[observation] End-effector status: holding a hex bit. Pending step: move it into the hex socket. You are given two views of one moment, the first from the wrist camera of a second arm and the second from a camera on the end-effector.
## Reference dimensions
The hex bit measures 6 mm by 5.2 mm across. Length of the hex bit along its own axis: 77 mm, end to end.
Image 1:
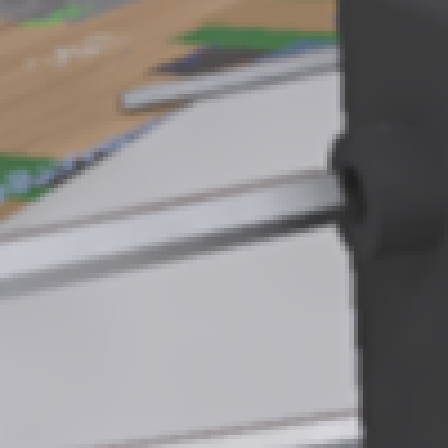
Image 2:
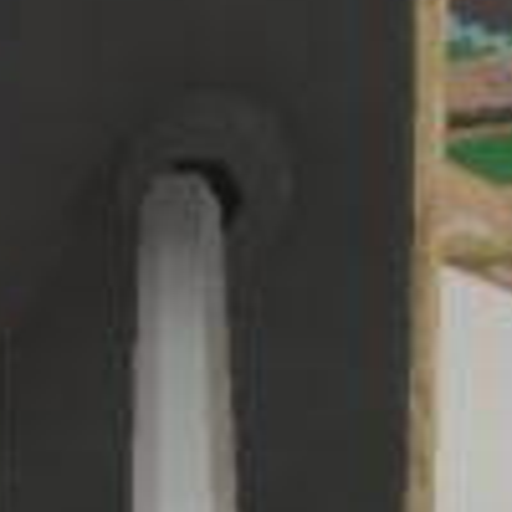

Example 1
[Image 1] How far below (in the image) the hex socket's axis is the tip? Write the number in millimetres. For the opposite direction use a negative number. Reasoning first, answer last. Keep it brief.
Tip at [330, 195], hex socket at [352, 197]
Gap along the axis ≈ 1.7 mm
Pushed straight in, it lands at [347, 193]
Its miss has a component of 5.5 px up in the image
Scale that way ≈ 10.18 px/mm
Offset = 5.5 / 10.18 = 0.5 mm
=> -0.5
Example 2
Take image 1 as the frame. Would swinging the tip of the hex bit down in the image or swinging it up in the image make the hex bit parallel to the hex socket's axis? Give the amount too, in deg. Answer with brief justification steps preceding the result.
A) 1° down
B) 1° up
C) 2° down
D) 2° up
Tip at [330, 195]
30 mm back along its center line: [55, 255]
If it were straight, that would be at [38, 245]
The difference has a component of 12.4 px down in the image
At about 10.72 px/mm, that's 12.4 / 10.72 = 1.2 mm
Its rear end leans asin(1.2 / 30) = 2° that way, so its tip points up in the image
=> C
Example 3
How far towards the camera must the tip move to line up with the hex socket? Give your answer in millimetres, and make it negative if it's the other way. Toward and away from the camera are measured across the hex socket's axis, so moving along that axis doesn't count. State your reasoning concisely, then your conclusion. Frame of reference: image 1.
Image 1: tip at [330, 195], hex socket at [352, 197]
Image 2: tip at [180, 204], hex socket at [200, 199]
Let g be the gap along the axis, d the offset away from image 1's camera, and s the offset downward in image 1
s ≈ -0.5 mm
In image 1 it looks 2.1 mm out along the axis: 0.93 g + 0.37 d = 2.1
In image 2 it looks -1.3 mm across the axis (right is positive): -0.81 d + 0.59 s = -1.3
Solving: g = 1.8 mm, d = 1.2 mm
=> 1.2
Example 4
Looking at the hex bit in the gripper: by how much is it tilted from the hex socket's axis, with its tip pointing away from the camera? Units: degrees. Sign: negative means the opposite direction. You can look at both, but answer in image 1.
8
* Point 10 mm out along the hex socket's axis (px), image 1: [257, 214]
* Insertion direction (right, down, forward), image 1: [0.91, -0.14, 0.38]
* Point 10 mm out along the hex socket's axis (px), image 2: [182, 247]
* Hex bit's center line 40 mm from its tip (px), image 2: [183, 434]
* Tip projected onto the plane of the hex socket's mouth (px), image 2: [183, 196]
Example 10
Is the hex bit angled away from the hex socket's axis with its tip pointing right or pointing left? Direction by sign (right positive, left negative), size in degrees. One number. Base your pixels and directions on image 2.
-8
